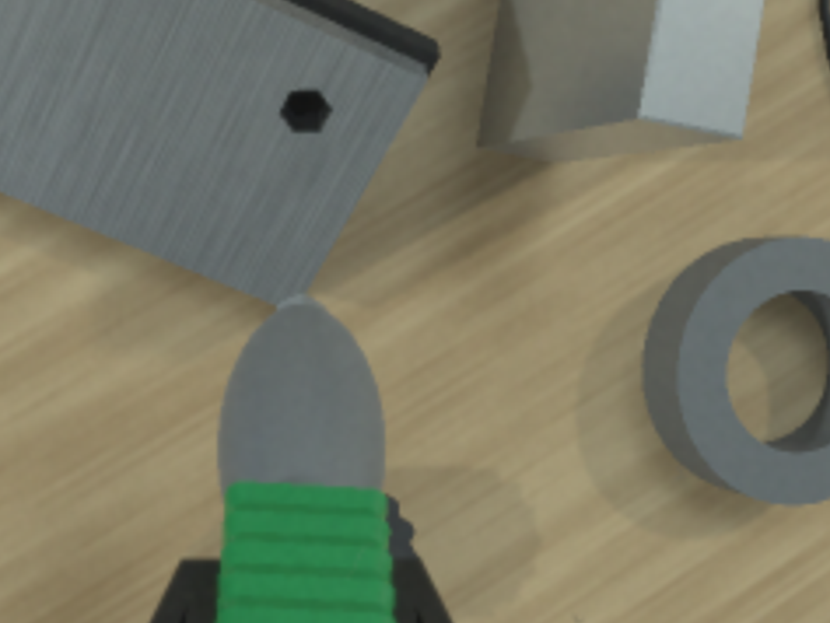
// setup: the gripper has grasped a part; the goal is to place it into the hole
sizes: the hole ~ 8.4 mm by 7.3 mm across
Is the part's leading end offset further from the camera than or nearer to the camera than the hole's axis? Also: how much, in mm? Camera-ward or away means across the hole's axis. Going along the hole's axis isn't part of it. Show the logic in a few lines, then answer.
Tip at [301, 311], hole at [305, 111]
Gap along the axis ≈ 68.9 mm
Pushed straight in, it lands at [300, 99]
Its miss has a component of 11.8 px nearer to the camera
Scale that way ≈ 5.33 px/mm
Offset = 11.8 / 5.33 = 2.2 mm
Final answer: 2.2 mm nearer
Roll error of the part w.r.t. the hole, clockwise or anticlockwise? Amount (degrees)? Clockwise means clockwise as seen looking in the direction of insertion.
22° anticlockwise
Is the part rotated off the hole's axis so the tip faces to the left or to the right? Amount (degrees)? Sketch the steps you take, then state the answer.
Tip at [301, 311]
50 mm back along its center line: [301, 562]
If it were straight, that would be at [301, 561]
The difference has a component of 0.5 px to the left
At about 9.43 px/mm, that's 0.5 / 9.43 = 0.1 mm
Its rear end leans asin(0.1 / 50) = 0° that way
Final answer: 0°
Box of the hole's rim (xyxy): [282, 91, 328, 131]
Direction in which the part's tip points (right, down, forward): [0.00, -0.54, 0.84]
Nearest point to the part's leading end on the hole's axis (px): [307, 325]
